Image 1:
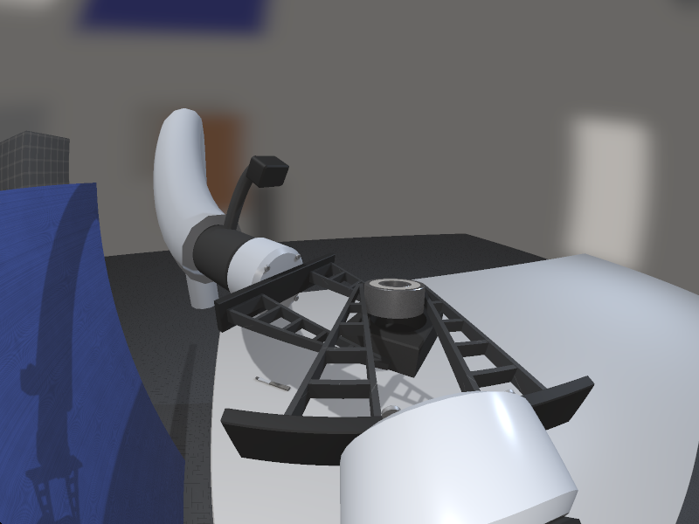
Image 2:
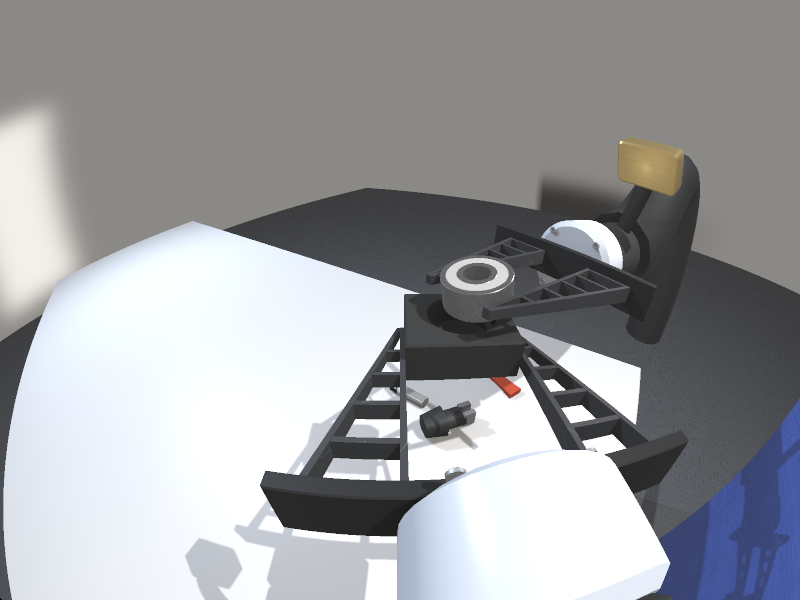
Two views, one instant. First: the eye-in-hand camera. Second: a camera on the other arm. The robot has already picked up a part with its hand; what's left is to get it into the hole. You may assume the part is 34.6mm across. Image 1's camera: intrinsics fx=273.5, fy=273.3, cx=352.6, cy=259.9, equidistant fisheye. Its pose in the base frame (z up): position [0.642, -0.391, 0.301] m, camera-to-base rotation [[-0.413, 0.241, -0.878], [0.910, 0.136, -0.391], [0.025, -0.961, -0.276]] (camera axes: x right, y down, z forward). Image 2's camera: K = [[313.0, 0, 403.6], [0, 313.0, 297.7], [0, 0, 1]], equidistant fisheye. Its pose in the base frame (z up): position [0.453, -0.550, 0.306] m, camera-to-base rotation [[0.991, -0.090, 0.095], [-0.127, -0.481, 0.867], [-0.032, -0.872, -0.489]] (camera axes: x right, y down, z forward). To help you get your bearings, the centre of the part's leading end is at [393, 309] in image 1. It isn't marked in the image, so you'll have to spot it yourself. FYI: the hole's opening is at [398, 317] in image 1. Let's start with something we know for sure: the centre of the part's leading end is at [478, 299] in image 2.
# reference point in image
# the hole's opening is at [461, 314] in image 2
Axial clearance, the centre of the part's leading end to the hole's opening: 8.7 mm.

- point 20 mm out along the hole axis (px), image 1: [401, 287]
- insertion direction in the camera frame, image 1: [-0.01, 0.95, 0.31]
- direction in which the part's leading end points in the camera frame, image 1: [-0.02, 0.99, 0.12]
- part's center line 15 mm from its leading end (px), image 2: [476, 273]
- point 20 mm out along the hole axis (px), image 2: [465, 277]
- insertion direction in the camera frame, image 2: [0.00, 0.88, 0.48]
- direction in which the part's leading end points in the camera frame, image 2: [0.16, 0.81, 0.56]
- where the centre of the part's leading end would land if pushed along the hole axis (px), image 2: [476, 314]
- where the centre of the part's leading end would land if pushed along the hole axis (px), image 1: [392, 321]

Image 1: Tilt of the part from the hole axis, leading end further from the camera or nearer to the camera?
nearer

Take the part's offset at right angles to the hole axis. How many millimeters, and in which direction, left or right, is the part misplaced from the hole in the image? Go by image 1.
3.3 mm, left

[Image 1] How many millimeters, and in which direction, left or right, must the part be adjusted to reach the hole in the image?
3.3 mm, right

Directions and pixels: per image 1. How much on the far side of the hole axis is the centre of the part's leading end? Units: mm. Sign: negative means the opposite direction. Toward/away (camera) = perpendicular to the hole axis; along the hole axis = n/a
-6.4

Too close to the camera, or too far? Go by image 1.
Too close.

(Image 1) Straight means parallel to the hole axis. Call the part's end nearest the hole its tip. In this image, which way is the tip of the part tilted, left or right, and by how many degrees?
Right, 2 degrees

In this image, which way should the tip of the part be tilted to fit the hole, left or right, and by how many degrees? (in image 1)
Left, 2 degrees
